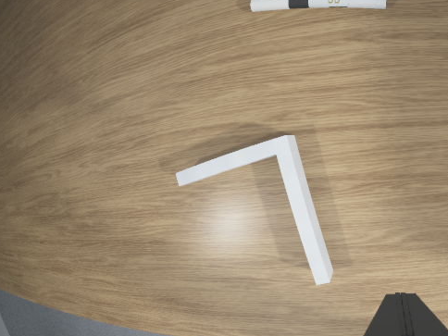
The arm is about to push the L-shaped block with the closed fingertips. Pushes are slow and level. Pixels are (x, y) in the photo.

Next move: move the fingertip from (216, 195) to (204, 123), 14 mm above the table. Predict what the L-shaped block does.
It slides, and turns clockwise by about 30° (seen from above).
